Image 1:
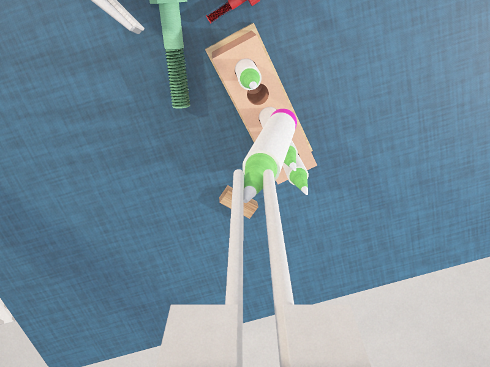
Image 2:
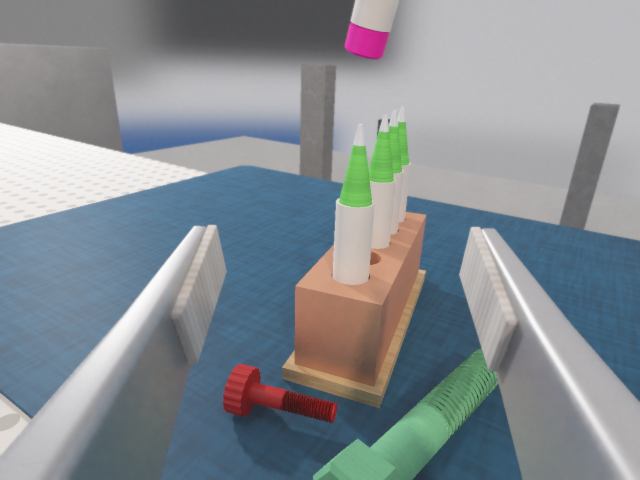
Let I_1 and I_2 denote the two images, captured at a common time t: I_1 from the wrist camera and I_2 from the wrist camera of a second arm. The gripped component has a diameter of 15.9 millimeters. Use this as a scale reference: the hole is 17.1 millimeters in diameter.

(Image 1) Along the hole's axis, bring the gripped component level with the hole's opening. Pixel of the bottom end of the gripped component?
(264, 88)

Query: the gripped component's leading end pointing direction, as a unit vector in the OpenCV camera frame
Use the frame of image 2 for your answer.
[-0.21, 0.79, 0.57]

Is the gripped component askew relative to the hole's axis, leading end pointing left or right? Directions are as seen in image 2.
Left

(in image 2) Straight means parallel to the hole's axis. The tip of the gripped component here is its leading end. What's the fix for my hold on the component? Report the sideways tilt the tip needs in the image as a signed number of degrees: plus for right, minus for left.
11.8°

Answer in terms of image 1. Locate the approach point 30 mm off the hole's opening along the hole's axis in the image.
(262, 103)

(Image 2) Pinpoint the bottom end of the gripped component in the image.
(363, 53)

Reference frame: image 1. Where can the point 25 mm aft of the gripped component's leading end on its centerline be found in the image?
(277, 134)

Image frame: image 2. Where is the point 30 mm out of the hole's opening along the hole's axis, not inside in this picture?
(368, 197)

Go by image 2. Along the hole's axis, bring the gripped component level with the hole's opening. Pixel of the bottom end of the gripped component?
(350, 256)

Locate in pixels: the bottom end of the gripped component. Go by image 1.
(283, 121)

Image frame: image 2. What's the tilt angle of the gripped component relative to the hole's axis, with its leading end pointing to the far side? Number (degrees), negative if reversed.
11.7

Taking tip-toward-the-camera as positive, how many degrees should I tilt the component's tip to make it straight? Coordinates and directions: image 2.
11.7 degrees

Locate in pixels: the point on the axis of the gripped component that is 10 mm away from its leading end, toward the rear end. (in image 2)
(370, 27)

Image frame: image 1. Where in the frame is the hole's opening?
(257, 94)

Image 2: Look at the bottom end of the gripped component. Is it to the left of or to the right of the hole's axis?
Left

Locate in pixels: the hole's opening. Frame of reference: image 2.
(363, 257)
